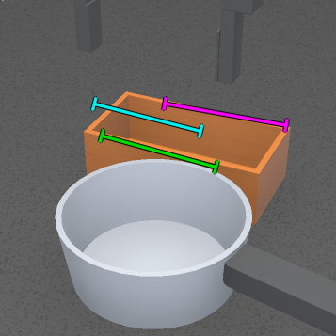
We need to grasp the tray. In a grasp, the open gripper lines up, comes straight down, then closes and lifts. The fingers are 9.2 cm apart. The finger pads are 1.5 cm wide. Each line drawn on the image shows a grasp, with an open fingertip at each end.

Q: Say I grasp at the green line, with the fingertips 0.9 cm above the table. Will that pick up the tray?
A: Yes
